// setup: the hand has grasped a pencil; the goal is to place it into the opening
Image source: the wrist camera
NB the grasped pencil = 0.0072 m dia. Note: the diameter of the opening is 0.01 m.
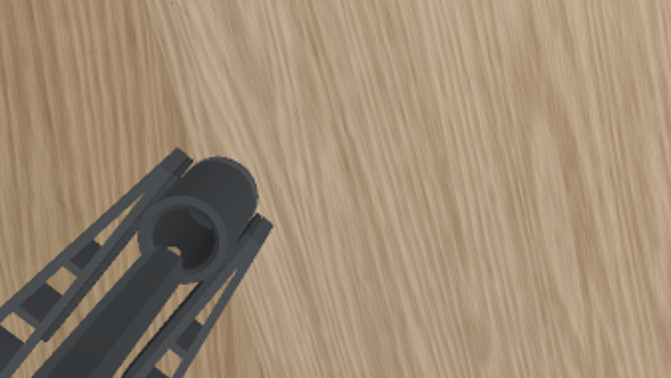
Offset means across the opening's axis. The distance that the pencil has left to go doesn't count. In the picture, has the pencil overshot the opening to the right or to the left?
It has overshot to the left.
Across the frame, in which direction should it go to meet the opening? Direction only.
right
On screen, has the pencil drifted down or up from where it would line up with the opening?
Down
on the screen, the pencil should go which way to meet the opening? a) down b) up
b
